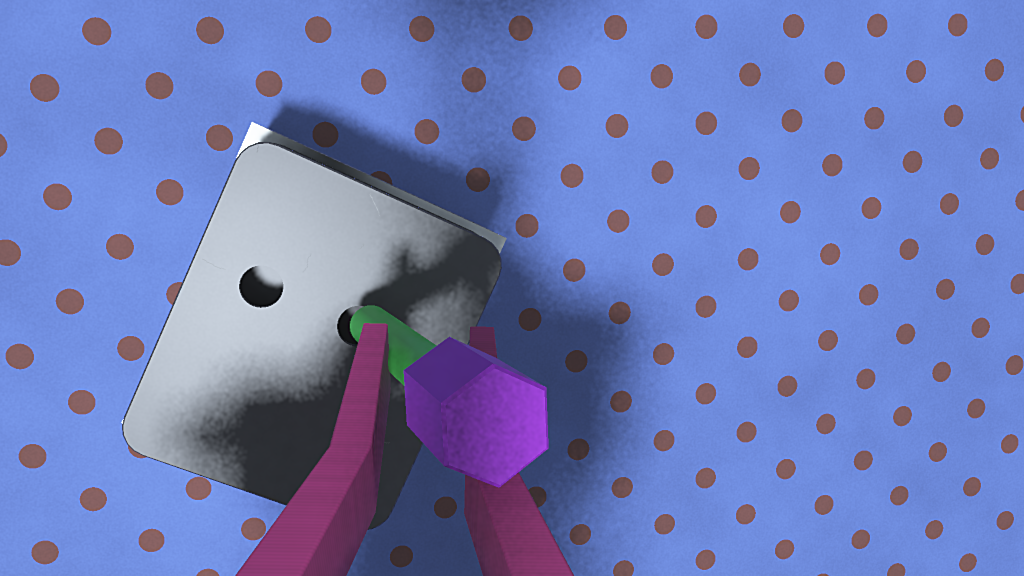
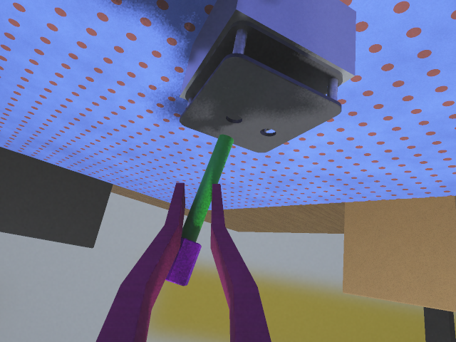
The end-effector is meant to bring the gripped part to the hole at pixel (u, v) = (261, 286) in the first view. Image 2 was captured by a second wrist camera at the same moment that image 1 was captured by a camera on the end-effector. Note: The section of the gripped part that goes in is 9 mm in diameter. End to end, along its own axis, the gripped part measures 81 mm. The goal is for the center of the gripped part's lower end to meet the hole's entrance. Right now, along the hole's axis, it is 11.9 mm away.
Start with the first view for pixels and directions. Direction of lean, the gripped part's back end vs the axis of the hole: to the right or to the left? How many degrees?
10 degrees right

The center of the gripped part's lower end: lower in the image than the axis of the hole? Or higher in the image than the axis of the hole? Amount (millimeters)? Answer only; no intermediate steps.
7.6 mm lower

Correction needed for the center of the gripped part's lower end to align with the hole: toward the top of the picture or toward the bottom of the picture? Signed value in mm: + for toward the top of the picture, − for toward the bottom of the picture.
7.6

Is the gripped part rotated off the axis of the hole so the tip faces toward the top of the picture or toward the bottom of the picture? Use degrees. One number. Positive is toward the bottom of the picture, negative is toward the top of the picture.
1

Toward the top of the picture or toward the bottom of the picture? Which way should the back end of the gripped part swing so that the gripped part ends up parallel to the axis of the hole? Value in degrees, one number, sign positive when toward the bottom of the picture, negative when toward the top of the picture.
1

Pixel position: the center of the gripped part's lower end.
(370, 325)

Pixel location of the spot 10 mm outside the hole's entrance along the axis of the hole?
(257, 293)

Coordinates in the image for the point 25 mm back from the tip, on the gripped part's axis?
(397, 346)

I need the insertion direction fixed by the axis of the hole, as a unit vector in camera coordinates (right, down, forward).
[-0.19, -0.15, 0.97]

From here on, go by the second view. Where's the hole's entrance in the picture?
(268, 132)

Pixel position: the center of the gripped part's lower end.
(226, 138)

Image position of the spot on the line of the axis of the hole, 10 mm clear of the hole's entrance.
(266, 147)

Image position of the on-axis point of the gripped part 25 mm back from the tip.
(211, 177)

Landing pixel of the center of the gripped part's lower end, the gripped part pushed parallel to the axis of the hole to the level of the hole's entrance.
(229, 120)

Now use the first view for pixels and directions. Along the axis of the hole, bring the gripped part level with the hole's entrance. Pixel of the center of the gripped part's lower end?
(368, 315)
